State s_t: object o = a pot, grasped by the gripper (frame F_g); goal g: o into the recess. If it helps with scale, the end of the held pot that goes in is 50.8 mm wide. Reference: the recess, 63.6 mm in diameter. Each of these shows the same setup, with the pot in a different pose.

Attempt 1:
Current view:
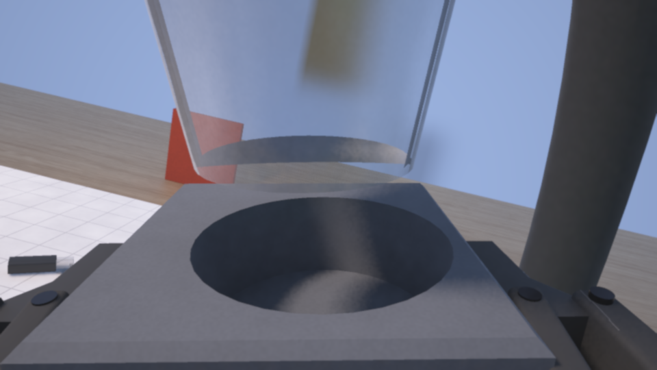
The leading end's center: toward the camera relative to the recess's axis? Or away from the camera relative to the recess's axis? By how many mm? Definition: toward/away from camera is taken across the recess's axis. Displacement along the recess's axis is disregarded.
Away, 0.9 mm

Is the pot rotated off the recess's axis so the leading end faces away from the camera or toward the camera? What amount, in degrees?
0 deg

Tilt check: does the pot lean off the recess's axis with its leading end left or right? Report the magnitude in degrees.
0 deg

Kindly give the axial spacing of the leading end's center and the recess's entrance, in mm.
20.4 mm

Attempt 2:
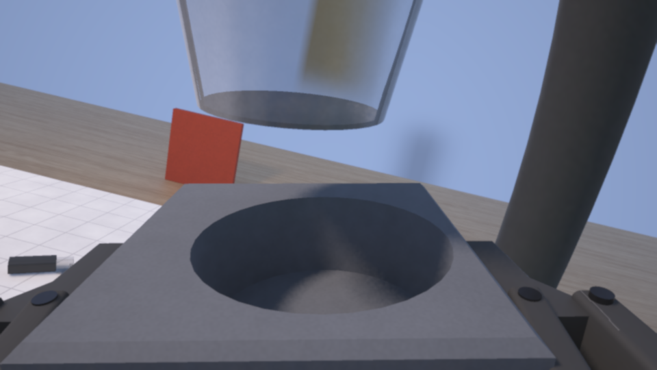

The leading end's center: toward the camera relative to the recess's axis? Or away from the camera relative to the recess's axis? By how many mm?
Away, 21.2 mm

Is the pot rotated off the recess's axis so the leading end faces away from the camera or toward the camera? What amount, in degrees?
Away, 3 deg

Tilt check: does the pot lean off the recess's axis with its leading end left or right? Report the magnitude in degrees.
Left, 5 deg

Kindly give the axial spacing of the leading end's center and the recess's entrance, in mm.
29.8 mm

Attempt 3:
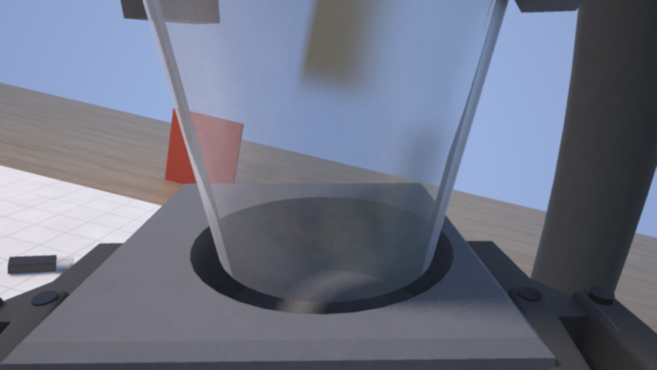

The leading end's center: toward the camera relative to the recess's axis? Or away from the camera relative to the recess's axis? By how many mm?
Toward, 2.8 mm

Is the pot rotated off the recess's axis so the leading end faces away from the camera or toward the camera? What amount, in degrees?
0 deg

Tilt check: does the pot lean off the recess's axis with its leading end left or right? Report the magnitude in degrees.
0 deg

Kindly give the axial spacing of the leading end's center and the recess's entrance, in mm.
0.1 mm

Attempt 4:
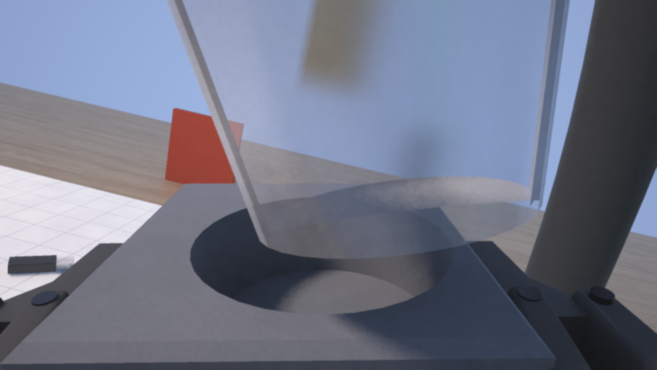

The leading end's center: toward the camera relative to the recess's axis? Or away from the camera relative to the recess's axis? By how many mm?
Toward, 21.1 mm

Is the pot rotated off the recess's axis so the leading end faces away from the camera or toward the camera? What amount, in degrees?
Toward, 7 deg

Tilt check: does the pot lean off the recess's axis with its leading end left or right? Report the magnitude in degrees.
Right, 9 deg

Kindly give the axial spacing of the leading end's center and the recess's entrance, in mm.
16.5 mm

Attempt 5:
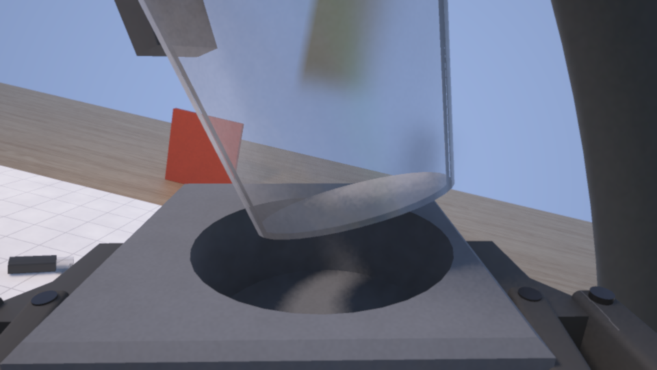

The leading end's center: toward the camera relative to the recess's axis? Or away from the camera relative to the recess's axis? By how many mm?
Away, 5.1 mm

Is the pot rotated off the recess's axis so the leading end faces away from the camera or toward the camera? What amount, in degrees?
Toward, 9 deg

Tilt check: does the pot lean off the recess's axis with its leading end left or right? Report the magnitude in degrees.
Right, 15 deg

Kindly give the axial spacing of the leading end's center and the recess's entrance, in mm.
7.9 mm
